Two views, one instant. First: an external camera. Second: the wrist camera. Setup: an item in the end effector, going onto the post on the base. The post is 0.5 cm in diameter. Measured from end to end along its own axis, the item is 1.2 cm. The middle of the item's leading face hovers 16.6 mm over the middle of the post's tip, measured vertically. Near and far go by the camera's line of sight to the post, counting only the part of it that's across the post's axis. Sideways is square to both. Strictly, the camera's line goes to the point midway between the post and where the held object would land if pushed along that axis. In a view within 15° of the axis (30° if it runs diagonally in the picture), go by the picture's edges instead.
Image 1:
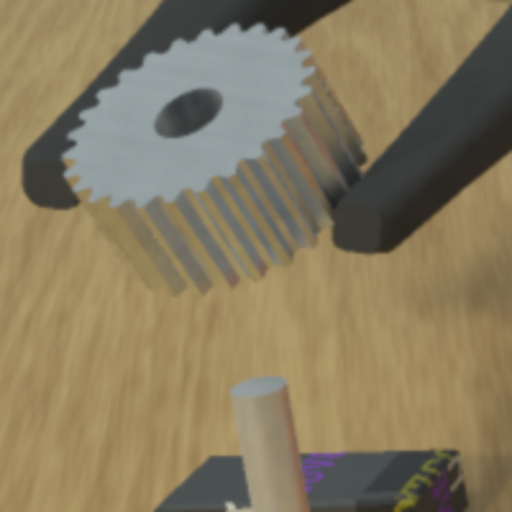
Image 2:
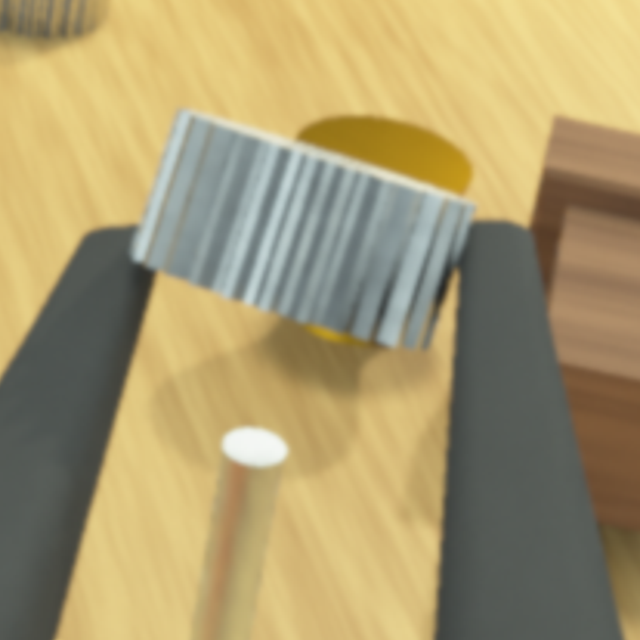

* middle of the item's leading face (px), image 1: (245, 202)
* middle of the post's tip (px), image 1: (258, 386)
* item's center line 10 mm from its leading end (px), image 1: (196, 125)
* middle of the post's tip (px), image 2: (254, 447)
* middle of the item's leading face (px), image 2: (281, 301)
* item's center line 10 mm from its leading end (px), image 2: (322, 176)
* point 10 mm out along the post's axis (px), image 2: (273, 342)
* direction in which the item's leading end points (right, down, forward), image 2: [-0.31, 0.95, -0.01]
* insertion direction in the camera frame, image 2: [-0.22, 0.87, 0.44]
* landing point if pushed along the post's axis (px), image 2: (249, 479)
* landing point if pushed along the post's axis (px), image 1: (275, 367)
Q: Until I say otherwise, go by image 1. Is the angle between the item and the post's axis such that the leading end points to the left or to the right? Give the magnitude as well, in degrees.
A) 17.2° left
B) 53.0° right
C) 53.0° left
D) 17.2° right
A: D
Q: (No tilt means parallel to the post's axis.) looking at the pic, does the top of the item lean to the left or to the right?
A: left
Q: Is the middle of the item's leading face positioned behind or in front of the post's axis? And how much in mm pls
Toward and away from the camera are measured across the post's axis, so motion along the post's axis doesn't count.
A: behind, 4 mm
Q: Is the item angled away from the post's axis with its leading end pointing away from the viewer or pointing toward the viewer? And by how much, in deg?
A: away, 20.9°
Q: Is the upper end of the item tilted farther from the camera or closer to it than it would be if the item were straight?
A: closer
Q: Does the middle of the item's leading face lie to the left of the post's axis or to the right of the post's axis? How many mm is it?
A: right, 2 mm
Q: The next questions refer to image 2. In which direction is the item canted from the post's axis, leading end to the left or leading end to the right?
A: left
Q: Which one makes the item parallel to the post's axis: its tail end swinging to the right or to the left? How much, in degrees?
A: left, 7.8°
